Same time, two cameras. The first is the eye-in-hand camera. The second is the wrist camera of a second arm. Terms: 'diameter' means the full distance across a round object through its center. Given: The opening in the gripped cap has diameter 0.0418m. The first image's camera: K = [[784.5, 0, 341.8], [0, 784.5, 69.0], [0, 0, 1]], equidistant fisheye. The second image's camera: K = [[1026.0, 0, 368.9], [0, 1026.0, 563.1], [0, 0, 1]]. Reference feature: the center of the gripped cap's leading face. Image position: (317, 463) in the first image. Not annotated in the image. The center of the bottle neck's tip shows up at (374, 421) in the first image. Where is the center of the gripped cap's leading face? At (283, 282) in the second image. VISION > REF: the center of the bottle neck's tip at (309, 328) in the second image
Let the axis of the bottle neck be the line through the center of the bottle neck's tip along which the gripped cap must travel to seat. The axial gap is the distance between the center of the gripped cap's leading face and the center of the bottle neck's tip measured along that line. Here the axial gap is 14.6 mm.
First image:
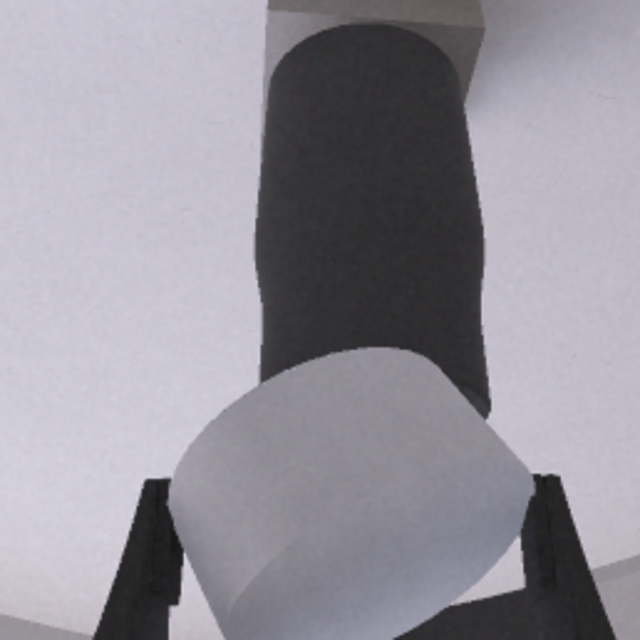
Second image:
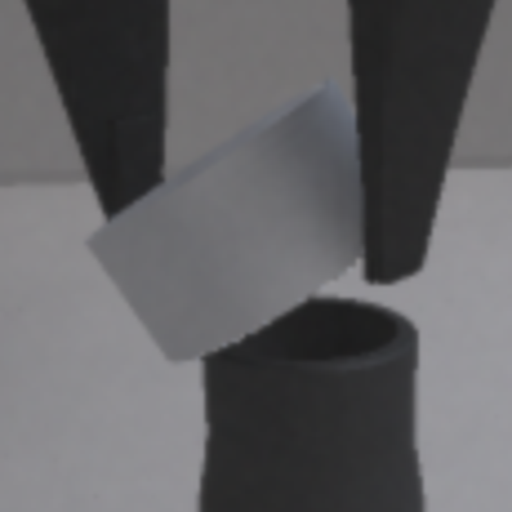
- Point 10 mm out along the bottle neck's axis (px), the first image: (375, 474)
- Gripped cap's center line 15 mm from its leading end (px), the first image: (366, 540)
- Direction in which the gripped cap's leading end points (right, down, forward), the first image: [-0.45, -0.37, 0.81]
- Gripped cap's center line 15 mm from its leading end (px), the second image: (231, 198)
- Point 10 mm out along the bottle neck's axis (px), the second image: (309, 274)
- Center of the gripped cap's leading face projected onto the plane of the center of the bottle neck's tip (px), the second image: (285, 368)
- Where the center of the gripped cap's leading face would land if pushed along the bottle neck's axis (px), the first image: (318, 376)
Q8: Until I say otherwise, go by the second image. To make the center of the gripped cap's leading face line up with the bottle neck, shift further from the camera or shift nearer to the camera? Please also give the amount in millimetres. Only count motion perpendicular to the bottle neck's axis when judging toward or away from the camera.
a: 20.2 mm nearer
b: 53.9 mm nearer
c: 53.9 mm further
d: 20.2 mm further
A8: d
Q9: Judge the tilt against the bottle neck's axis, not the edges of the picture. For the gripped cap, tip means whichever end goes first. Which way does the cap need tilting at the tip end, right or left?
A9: Left
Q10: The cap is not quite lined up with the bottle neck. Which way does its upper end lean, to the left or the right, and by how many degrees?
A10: To the left, 31.0°
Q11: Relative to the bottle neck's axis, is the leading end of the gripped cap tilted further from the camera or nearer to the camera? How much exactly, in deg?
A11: Nearer, 5.1°
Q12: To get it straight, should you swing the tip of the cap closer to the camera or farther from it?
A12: farther
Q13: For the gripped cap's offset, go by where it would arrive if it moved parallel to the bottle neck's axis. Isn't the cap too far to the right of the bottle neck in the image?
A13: No
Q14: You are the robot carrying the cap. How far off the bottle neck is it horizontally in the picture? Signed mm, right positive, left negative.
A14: -4.4 mm
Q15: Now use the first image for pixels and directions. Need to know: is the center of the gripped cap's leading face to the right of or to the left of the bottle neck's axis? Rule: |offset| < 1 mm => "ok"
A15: Left
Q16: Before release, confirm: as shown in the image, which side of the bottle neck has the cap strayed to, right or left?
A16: Left
